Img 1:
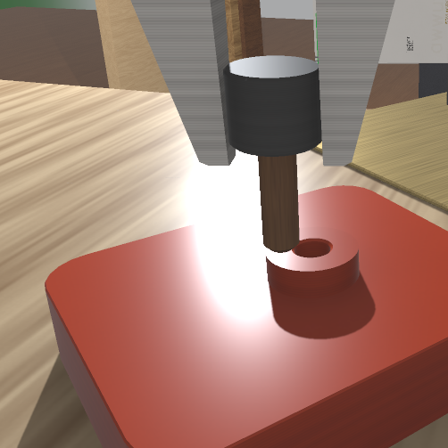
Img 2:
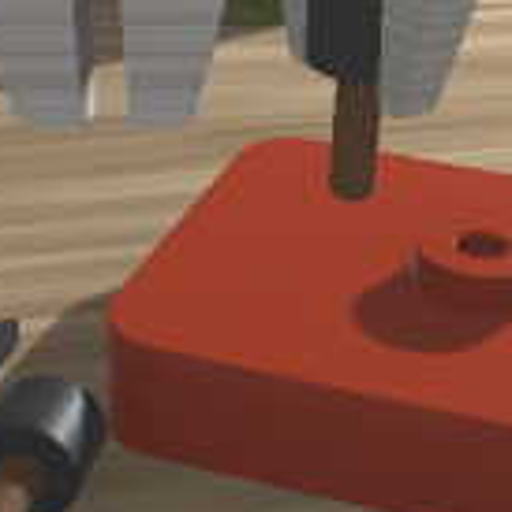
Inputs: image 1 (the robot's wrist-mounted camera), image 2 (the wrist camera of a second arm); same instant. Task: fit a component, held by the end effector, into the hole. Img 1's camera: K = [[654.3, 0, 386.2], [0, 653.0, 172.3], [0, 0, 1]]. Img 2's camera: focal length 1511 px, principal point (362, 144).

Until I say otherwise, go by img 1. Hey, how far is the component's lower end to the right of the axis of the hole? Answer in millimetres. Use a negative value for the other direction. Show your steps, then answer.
Tip at (281, 246), hole at (312, 247)
Gap along the axis ≈ 13.8 mm
Pushed straight in, it lands at (285, 310)
Its miss has a component of 29.7 px to the left
Scale that way ≈ 4.78 px/mm
Offset = 29.7 / 4.78 = 6.2 mm
Answer: -6.2
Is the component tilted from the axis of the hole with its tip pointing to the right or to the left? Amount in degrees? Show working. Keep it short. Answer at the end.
Tip at (281, 246)
30 mm back along its center line: (274, 90)
If it were straight, that would be at (271, 89)
The difference has a component of 3.1 px to the right
At about 6.03 px/mm, that's 3.1 / 6.03 = 0.5 mm
Its upper end leans asin(0.5 / 30) = 1° that way, so its tip points to the left
Answer: Left, 1°
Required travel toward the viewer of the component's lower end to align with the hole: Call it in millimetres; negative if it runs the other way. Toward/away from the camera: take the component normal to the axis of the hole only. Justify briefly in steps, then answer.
Img 1: tip at (281, 246), hole at (312, 247)
Img 2: tip at (351, 194), hole at (482, 243)
Let g be the gap along the axis, d the offset away from img 1's camera, and s the offset to the right in img 1
s ≈ -6.2 mm
In img 1 it looks 0.5 mm out along the axis: 0.88 g + 0.47 d + 0.01 s = 0.5
In img 2 it looks -19.7 mm across the axis (right is positive): 0.6 d + 0.8 s = -19.7
Solving: g = 13.8 mm, d = -24.6 mm
Answer: -24.6
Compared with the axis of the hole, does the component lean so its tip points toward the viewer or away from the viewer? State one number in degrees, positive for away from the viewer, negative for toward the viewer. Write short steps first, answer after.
Tip at (281, 246)
30 mm back along its center line: (274, 90)
If it were straight, that would be at (271, 89)
The difference has a component of 1.1 px toward the viewer
At about 1.49 px/mm, that's 1.1 / 1.49 = 0.7 mm
Its upper end leans asin(0.7 / 30) = 1° that way, so its tip points away from the viewer
Answer: 1
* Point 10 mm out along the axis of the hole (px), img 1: (310, 208)
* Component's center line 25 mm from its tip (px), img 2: (363, 35)
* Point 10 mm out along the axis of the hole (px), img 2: (489, 187)
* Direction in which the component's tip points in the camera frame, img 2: [-0.07, 0.89, 0.44]
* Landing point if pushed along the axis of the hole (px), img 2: (344, 276)
